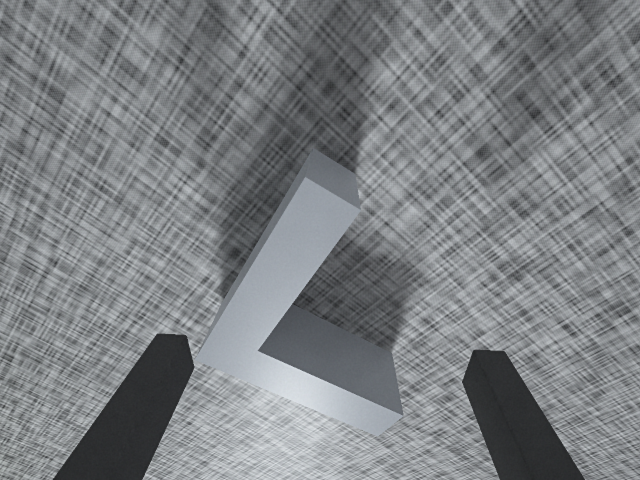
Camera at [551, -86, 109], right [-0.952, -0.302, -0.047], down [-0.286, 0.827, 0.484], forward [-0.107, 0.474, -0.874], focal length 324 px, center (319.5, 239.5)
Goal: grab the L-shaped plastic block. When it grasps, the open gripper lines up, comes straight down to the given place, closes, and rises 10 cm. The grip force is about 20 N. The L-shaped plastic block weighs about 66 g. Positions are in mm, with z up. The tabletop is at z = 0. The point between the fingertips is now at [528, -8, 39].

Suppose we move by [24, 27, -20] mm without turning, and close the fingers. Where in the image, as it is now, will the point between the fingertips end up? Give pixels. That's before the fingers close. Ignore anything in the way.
[249, 348]

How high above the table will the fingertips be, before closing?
19 mm

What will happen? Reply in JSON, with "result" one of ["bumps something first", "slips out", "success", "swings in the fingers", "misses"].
{"result": "success"}
